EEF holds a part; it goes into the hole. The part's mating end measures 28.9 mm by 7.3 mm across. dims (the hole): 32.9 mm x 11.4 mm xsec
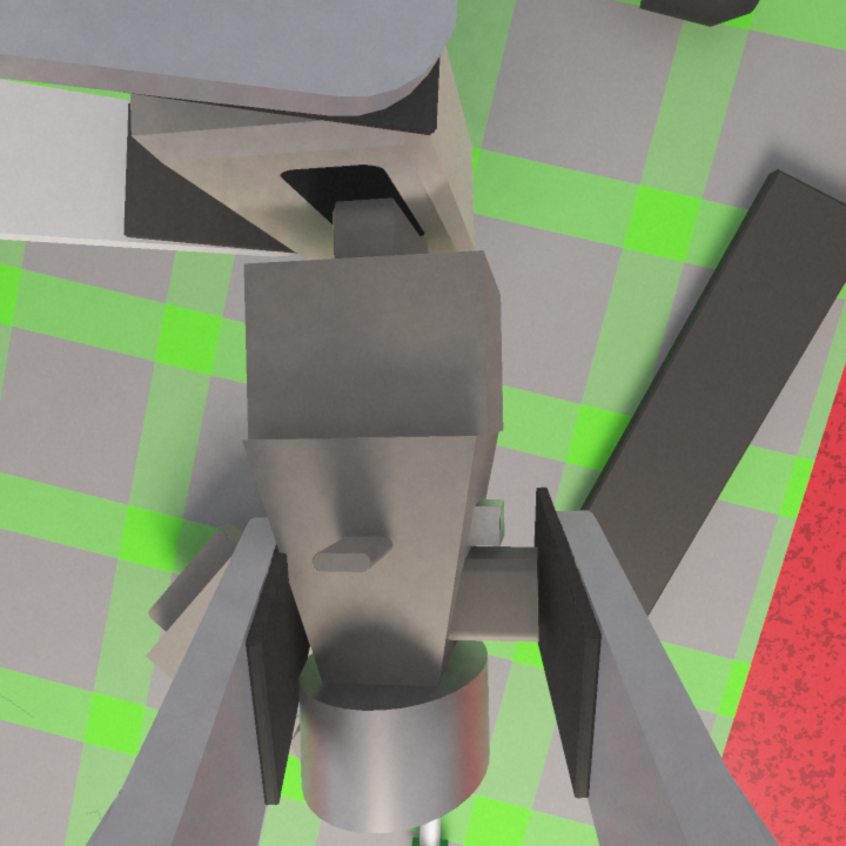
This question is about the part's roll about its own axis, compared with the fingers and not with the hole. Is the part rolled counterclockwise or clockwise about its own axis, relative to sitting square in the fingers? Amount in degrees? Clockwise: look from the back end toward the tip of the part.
9° counterclockwise

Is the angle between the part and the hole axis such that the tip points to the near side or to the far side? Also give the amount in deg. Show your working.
If it were straight, the part would be seen about 76° from end-on
It's seen about 76° from end-on
Its back end leans 76 - 76 = 0°
=> 0°

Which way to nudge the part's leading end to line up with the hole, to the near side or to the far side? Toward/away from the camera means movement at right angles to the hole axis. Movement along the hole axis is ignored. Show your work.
Tip at (387, 227), hole at (362, 209)
Gap along the axis ≈ 0.2 mm
Pushed straight in, it lands at (387, 226)
Its miss has a component of 17.6 px to the far side
Scale that way ≈ 2.0 px/mm
Offset = 17.6 / 2.0 = 8.8 mm
=> near side

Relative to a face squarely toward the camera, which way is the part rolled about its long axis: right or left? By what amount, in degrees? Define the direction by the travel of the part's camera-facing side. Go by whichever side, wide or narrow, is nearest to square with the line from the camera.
11° left

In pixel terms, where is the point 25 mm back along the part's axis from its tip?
(391, 412)

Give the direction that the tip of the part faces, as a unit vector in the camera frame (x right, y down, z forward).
[-0.02, -1.00, -0.01]

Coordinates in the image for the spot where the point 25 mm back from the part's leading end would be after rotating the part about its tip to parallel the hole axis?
(391, 412)

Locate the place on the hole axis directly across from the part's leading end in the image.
(362, 210)
